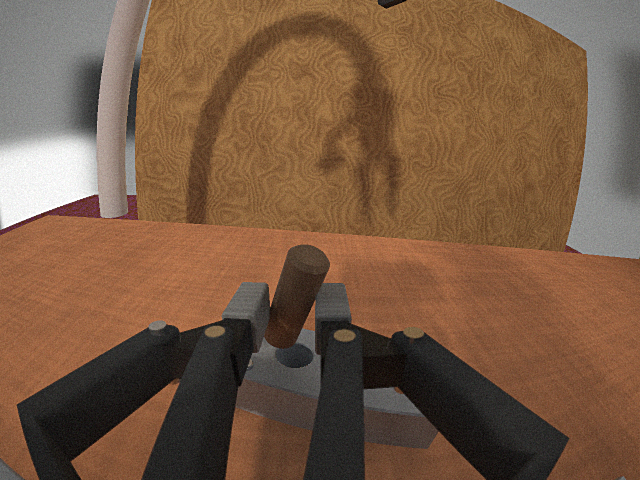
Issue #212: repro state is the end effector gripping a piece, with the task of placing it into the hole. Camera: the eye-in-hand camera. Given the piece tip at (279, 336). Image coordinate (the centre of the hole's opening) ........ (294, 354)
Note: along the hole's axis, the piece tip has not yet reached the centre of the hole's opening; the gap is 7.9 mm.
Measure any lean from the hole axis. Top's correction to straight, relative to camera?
15° away from the camera.

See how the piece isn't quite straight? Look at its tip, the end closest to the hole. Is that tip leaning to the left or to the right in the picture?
Left

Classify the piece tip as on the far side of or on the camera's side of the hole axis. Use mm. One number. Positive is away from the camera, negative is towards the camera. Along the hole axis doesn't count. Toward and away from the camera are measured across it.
0.7

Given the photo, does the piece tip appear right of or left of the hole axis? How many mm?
Left, 5.7 mm

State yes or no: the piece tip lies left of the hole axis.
Yes

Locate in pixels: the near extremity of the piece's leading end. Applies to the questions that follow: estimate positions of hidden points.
(278, 347)

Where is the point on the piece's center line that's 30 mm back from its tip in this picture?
(302, 276)

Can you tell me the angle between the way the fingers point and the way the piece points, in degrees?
73°

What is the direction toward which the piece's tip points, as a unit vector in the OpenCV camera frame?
[-0.31, 0.80, 0.51]

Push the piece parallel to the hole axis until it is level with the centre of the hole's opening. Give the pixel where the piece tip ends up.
(279, 352)

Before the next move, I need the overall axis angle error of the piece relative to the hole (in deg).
19°
